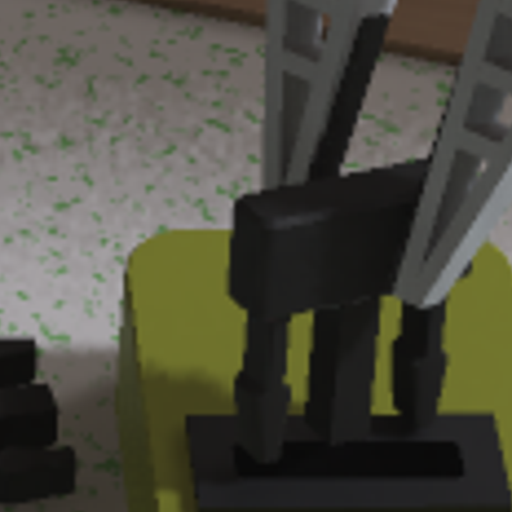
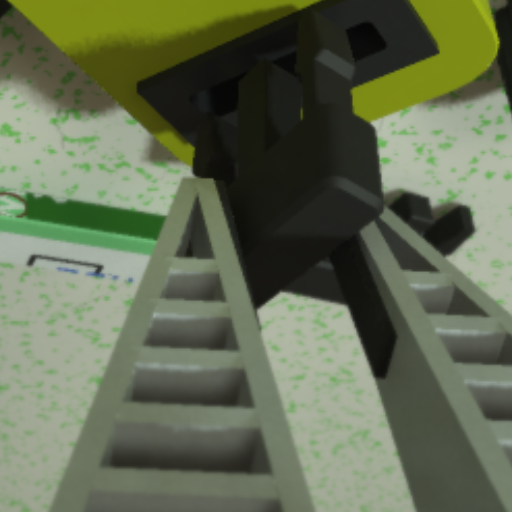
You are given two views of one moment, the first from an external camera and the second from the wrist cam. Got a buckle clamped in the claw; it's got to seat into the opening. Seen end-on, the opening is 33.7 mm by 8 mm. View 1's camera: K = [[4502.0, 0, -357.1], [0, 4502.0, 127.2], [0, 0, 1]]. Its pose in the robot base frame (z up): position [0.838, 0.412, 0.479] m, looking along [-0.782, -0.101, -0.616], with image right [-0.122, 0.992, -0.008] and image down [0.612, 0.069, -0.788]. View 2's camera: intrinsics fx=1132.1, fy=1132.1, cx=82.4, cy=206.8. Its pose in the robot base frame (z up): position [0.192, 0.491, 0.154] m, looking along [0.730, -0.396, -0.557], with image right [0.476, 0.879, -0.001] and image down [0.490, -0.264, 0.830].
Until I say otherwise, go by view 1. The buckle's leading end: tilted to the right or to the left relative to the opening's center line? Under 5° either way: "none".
none
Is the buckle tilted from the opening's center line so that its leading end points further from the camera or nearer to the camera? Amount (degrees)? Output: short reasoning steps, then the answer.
If it were straight, the buckle would be seen about 49° from end-on
It's seen about 60° from end-on
Its rear end leans 60 - 49 = 11° further from the camera, so its leading end points nearer to the camera
So: Nearer, 11°
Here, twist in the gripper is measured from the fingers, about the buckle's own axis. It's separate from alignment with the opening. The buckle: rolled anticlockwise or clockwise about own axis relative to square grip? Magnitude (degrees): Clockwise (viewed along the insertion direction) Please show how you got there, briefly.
Across its leading end, its midline runs from (247, 451) to (422, 413)
Square in the fingers, that would run from (281, 472) to (389, 393)
So it's rolled about 27° clockwise
So: Clockwise, 27°
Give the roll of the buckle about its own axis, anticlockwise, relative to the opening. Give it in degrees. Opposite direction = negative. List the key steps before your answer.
Across its leading end, its midline runs from (247, 451) to (422, 413)
Matched to the opening, that would run from (235, 431) to (436, 433)
So it's rolled about 23° anticlockwise
So: 23
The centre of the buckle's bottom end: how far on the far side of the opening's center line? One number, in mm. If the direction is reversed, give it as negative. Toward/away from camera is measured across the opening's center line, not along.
2.8
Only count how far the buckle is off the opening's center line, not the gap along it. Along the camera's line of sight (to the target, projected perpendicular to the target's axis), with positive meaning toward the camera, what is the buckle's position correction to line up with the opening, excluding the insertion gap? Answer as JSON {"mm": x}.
{"mm": 2.8}
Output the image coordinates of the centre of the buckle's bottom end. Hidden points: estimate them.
(336, 432)
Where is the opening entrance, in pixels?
(348, 459)
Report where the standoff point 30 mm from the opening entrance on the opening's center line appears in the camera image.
(366, 304)
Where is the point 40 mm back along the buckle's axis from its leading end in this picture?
(357, 192)
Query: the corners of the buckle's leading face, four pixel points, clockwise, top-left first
(235, 439), (409, 401), (436, 424), (260, 464)
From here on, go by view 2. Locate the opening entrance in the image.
(284, 73)
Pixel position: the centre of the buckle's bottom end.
(268, 79)
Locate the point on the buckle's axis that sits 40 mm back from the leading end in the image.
(271, 261)
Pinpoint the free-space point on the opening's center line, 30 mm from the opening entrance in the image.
(304, 223)
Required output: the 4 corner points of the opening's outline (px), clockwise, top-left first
(186, 97), (369, 19), (389, 47), (209, 121)
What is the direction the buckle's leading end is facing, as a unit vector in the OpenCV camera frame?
[0.10, -0.72, 0.69]
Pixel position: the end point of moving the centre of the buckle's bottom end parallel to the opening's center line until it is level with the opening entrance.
(267, 66)
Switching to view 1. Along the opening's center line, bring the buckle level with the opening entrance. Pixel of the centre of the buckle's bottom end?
(334, 445)
